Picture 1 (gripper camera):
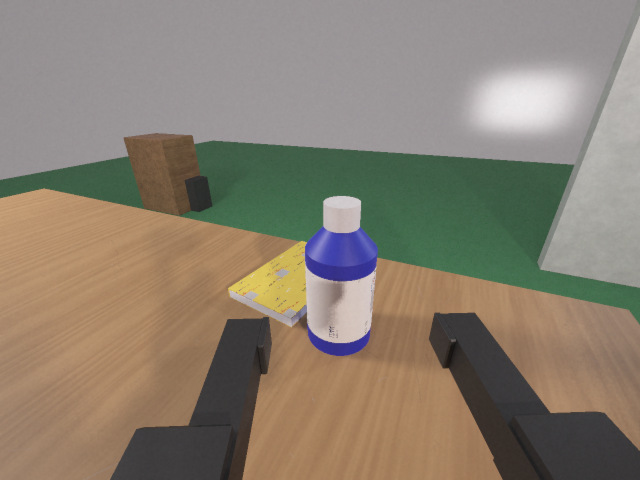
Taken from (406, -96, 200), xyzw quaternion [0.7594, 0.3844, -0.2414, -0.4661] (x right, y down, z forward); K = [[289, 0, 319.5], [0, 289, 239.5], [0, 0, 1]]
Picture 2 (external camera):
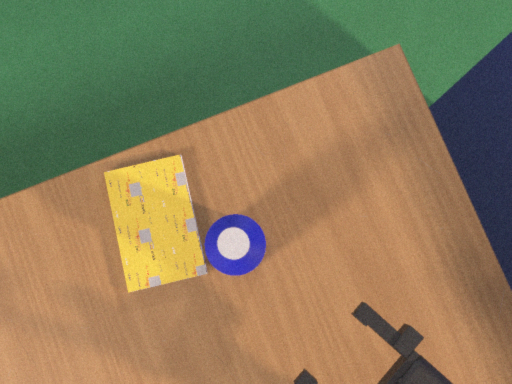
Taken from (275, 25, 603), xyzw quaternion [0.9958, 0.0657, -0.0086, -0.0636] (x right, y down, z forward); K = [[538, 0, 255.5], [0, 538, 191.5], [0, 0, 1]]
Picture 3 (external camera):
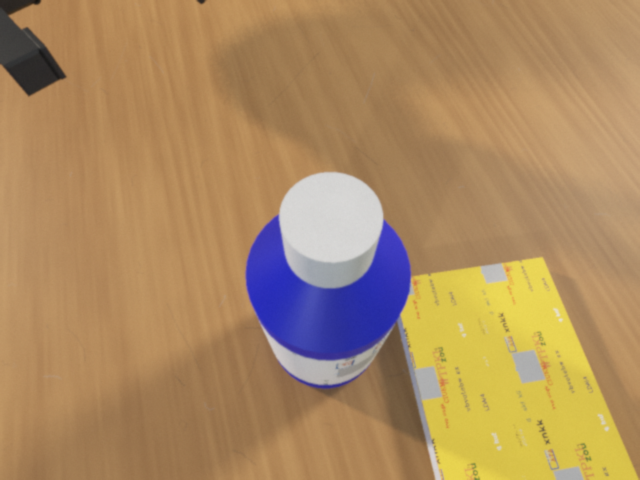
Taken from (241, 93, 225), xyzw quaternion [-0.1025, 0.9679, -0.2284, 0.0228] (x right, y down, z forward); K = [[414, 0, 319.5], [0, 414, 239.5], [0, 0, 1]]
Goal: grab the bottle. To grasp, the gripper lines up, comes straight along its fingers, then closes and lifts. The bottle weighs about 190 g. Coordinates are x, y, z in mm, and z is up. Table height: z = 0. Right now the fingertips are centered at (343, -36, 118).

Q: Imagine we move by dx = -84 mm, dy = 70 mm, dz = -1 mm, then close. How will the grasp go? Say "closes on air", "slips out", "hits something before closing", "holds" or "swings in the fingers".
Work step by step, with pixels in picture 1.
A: Open fingertips: (303, 221) and (389, 220)
Their height above the table: 117 mm
Way in: clear.
The fingers overlap it by 3 mm from their tips.
They meet a corner or a slope.
That's too steep for friction to hold.
Answer: slips out

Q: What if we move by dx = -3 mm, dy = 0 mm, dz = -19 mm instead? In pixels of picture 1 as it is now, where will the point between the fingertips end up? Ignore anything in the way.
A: (344, 356)

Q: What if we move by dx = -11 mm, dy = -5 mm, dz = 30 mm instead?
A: (323, 253)

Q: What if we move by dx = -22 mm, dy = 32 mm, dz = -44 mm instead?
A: (365, 340)

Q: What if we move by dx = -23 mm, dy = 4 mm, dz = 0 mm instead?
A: (325, 295)

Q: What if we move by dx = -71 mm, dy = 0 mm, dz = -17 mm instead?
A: (271, 280)

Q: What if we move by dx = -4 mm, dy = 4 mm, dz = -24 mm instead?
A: (349, 359)

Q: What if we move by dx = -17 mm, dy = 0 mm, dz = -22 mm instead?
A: (325, 343)

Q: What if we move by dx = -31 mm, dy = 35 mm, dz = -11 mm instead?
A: (360, 282)
